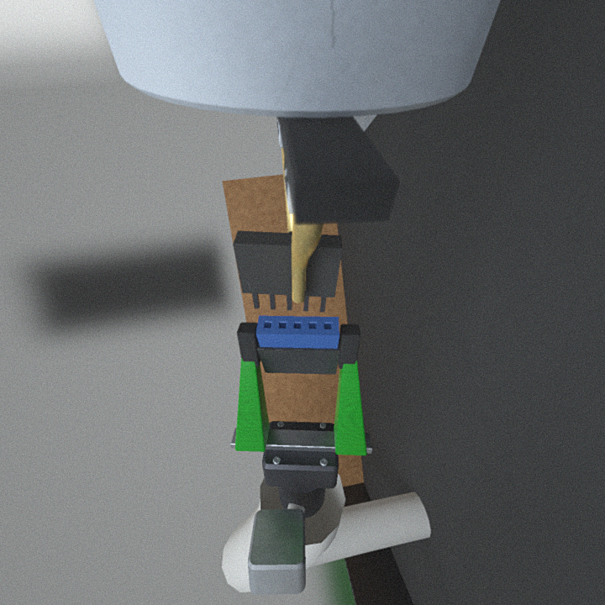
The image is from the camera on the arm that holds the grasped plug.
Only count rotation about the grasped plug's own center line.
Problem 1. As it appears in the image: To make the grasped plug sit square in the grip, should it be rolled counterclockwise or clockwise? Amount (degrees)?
Counterclockwise, 9°

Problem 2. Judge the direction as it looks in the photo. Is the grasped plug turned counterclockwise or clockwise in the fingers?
Clockwise

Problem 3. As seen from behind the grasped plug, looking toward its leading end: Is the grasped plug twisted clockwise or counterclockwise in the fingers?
Clockwise
